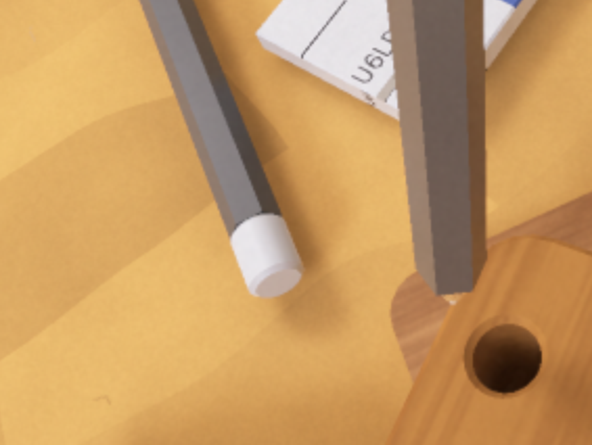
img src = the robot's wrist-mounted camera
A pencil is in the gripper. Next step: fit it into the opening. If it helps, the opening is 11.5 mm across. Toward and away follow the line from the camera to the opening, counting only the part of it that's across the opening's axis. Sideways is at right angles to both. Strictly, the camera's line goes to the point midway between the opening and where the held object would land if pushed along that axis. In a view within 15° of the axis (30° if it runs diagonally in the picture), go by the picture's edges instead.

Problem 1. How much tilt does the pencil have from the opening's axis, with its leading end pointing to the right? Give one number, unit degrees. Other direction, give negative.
-9
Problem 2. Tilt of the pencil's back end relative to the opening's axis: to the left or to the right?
right
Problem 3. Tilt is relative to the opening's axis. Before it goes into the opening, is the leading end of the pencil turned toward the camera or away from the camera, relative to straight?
away
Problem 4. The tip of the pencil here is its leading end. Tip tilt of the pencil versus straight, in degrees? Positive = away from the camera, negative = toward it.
+5°
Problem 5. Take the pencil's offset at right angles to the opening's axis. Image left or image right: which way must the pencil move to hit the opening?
Image right
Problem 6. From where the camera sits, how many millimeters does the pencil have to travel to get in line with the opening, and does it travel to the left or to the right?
3.8 mm, to the right
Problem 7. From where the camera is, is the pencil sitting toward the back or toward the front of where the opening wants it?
back
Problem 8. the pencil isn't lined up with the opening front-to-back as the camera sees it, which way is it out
back, away from the camera
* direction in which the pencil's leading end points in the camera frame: [0.00, 0.61, 0.80]
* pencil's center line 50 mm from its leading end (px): [444, 157]
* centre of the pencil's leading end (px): [453, 301]
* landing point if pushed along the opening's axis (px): [463, 321]
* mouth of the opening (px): [505, 355]
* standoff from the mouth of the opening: 8.8 mm
